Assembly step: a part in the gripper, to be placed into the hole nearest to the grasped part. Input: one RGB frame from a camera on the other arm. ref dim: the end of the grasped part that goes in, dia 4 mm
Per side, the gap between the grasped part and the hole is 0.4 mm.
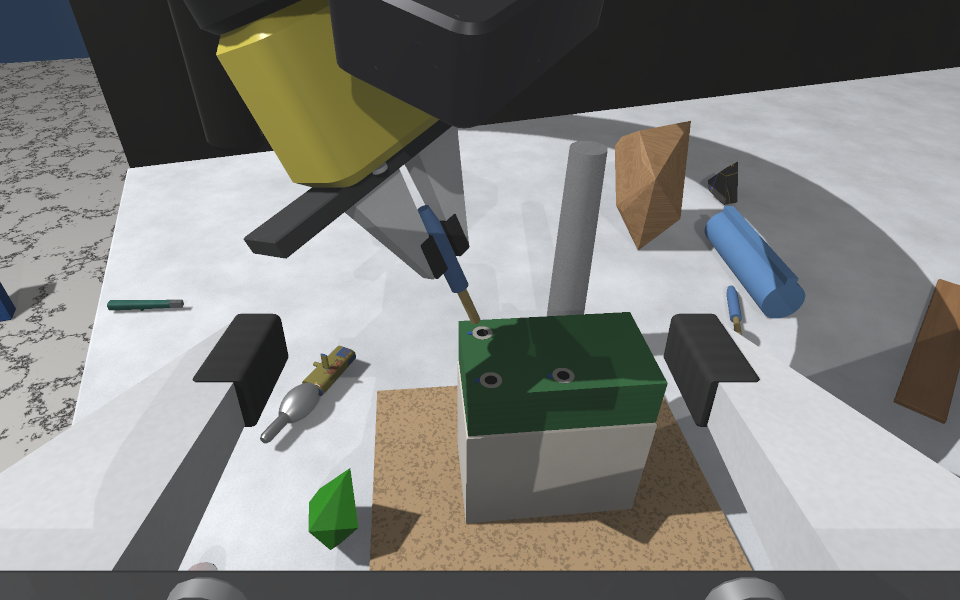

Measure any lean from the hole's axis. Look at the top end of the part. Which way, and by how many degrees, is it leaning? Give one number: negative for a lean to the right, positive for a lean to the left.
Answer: +22°

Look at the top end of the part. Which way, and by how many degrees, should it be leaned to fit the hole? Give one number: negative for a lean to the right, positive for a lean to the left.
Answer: -22°

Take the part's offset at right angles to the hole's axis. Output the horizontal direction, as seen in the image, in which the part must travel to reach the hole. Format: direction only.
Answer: right

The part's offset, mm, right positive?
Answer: -3 mm
